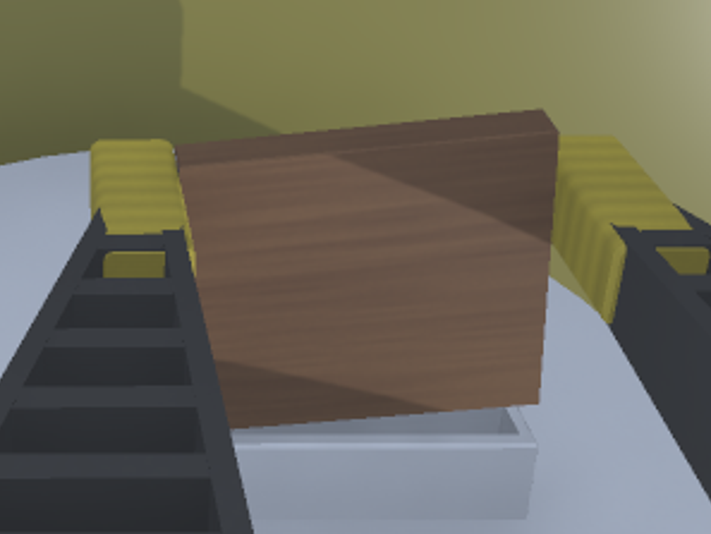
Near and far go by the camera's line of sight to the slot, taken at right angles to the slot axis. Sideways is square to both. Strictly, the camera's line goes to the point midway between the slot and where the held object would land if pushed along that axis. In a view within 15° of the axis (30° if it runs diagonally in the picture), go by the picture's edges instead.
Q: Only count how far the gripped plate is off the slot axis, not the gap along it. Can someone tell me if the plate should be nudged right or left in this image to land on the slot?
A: It should be nudged left.

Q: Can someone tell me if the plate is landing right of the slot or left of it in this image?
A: It's landing right of it.

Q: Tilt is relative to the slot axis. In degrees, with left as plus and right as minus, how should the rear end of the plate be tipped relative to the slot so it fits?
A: -4°

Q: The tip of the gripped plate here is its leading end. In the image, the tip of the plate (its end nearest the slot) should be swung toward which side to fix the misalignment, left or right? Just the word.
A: left

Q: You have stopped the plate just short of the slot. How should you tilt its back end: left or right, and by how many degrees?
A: Right, 4°

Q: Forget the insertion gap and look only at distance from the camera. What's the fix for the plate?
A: Move it away from the camera.

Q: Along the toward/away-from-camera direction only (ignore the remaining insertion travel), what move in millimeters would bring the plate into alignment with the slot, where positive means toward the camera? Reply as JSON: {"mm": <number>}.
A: {"mm": -0.9}

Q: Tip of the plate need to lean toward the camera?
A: Yes

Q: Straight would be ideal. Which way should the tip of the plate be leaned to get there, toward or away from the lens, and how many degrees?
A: Toward the lens, 6°
